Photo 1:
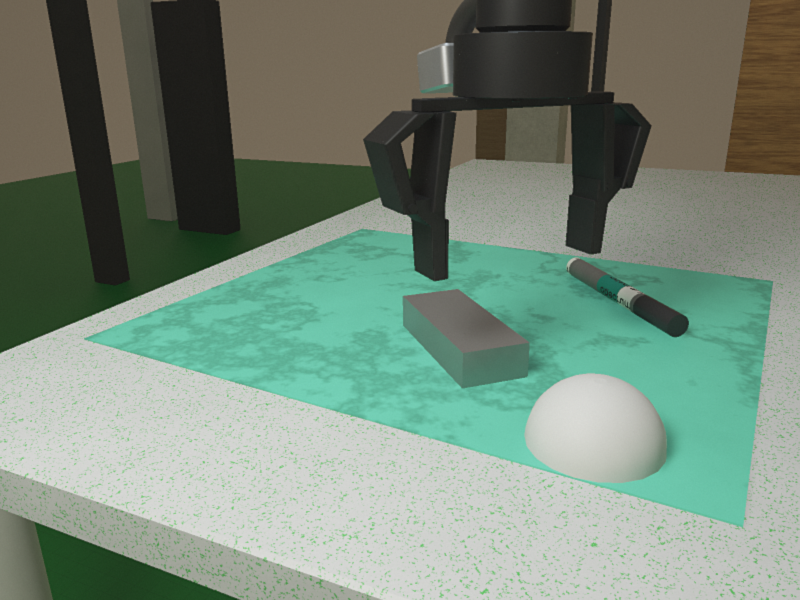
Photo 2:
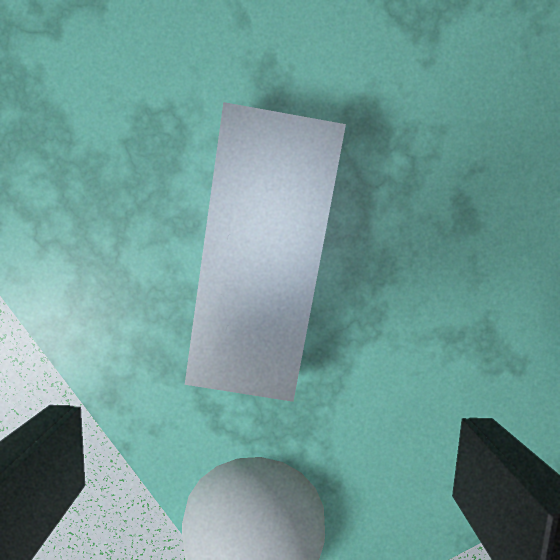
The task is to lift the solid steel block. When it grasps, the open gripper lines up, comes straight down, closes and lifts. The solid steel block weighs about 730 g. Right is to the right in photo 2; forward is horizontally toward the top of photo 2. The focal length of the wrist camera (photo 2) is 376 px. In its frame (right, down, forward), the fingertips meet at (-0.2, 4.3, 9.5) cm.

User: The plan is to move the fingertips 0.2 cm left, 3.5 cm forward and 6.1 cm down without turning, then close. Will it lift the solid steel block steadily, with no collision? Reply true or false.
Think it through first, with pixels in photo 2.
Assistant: Open fingertips: (150, 273) and (385, 281)
Their height above the table: 0.8 cm
Way in: clear.
The fingers overlap it by 1.5 cm from their tips.
Width at the pads: 4.3 cm
Once gripped, the pads press on it about 5° from head-on.
Weight: about 730 g
Center of mass: (262, 258), 0.8 cm horizontally from the middle of where it's gripped
The pads can hold that.
Answer: true

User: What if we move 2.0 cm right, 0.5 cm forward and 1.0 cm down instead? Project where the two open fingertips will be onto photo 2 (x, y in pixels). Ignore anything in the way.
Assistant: (175, 405) and (512, 416)
